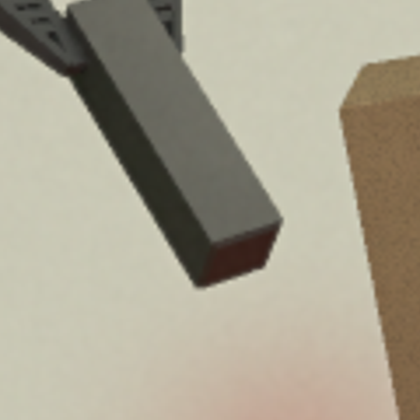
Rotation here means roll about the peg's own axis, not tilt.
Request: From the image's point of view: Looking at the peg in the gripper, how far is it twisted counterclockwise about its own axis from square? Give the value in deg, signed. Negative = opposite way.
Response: 13
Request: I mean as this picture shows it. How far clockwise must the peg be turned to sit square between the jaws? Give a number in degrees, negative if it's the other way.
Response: 13
